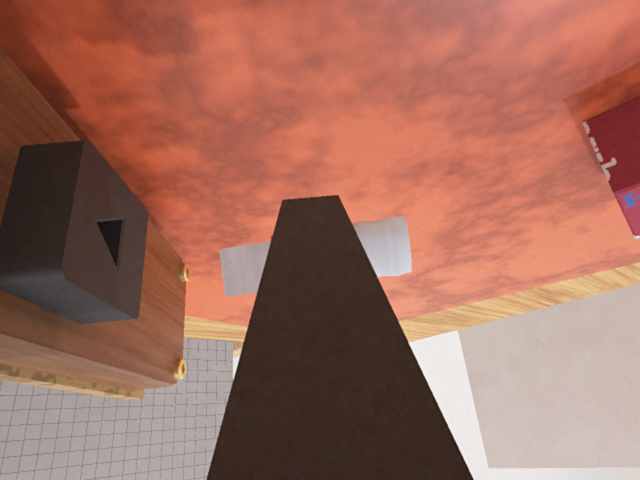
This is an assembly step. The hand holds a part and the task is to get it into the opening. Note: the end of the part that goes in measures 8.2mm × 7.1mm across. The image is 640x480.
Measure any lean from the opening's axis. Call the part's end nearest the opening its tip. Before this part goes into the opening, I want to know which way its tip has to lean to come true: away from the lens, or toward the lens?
Toward the lens
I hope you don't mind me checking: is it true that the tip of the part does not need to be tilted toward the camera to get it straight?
No
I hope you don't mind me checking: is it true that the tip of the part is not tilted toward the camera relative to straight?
Yes
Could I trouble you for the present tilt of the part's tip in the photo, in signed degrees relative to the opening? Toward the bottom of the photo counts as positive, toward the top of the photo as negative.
+4°
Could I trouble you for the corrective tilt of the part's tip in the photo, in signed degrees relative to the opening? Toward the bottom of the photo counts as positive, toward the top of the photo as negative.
-4°
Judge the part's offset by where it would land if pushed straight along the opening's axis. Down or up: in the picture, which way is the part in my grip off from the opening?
down
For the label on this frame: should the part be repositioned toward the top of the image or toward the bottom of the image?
Top
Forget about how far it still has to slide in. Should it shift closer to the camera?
No
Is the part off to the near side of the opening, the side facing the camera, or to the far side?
near
